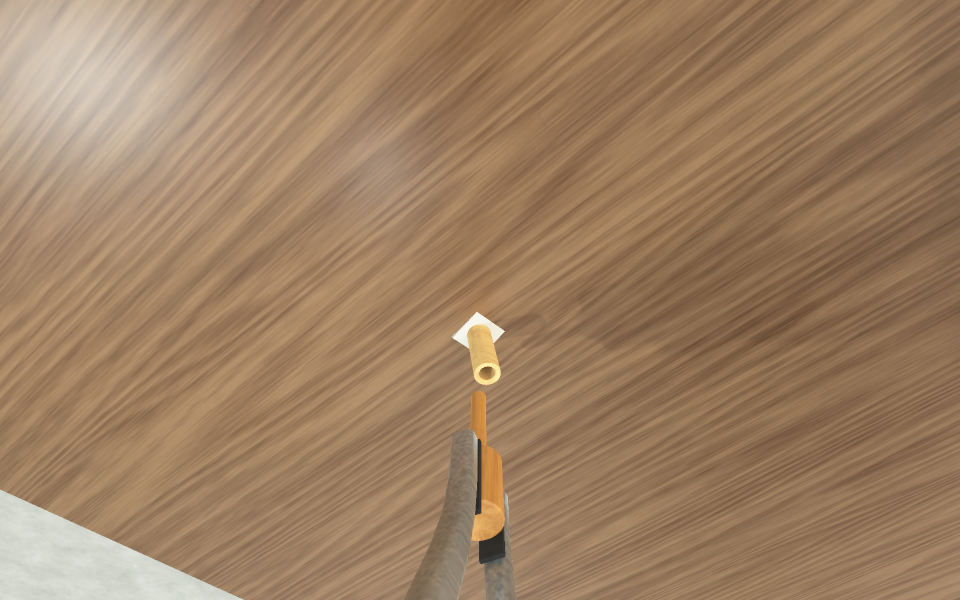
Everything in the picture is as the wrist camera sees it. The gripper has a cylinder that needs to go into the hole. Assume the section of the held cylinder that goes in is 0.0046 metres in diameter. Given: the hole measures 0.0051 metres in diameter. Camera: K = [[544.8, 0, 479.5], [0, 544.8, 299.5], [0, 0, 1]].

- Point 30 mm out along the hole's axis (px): (502, 443)
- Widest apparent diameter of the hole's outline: 17 px
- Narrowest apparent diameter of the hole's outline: 13 px
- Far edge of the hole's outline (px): (488, 380)
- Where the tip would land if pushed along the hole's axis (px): (478, 396)
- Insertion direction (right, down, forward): [-0.12, -0.48, 0.87]
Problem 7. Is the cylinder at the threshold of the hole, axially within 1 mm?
Yes
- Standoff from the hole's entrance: 1 mm
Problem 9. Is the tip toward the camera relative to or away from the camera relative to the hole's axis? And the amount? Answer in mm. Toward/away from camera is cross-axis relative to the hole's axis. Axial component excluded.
Away, 8 mm
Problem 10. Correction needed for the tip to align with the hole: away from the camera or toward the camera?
Toward
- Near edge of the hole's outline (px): (486, 367)
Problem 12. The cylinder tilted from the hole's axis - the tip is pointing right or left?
Right
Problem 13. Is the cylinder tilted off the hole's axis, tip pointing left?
No
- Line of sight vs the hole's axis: 37°
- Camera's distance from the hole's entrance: 16.9 cm
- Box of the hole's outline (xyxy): [479, 367, 495, 380]
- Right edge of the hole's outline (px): (495, 372)
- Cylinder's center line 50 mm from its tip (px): (477, 519)
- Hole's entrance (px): (487, 373)
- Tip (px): (478, 397)
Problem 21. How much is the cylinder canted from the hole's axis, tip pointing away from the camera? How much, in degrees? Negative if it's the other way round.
+7
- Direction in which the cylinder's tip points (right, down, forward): [0.00, -0.40, 0.92]
